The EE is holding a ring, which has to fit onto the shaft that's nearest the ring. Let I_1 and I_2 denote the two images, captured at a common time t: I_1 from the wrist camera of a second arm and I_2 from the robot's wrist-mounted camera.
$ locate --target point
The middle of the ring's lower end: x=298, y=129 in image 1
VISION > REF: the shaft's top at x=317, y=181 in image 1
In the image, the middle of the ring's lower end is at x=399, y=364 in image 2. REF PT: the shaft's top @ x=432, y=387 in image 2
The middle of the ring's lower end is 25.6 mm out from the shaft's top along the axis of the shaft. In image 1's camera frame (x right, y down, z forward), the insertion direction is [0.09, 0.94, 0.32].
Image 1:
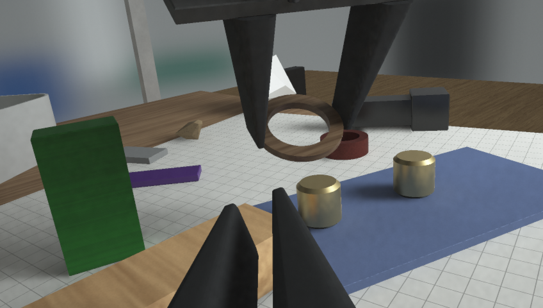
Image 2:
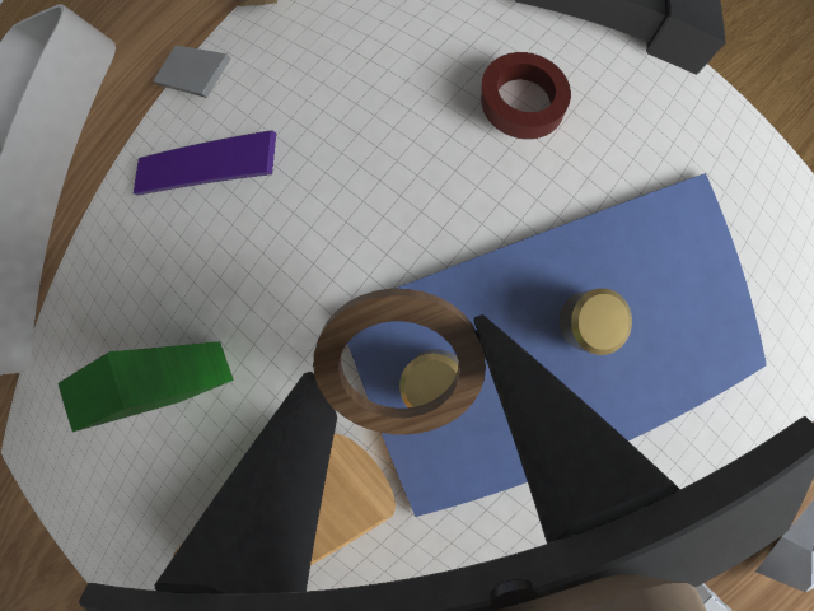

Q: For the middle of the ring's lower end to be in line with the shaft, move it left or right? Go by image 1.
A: Right
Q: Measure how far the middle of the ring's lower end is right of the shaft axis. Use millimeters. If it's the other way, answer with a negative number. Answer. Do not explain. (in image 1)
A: -8
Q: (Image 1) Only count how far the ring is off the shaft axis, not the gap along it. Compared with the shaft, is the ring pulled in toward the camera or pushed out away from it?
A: Pushed out
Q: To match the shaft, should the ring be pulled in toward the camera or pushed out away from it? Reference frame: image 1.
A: Pulled in
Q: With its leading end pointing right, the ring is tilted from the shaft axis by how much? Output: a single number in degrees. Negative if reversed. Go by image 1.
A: -9
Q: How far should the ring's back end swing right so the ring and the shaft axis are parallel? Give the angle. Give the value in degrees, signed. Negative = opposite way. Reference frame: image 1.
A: -9
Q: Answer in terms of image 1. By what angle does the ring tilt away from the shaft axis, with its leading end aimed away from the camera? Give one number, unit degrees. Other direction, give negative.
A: 29
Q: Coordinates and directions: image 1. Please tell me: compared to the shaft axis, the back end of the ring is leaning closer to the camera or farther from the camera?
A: Closer
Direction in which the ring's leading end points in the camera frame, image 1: [-0.05, 0.67, 0.74]
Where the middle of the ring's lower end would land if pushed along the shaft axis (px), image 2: x=411, y=355
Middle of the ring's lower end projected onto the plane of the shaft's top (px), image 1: x=301, y=175
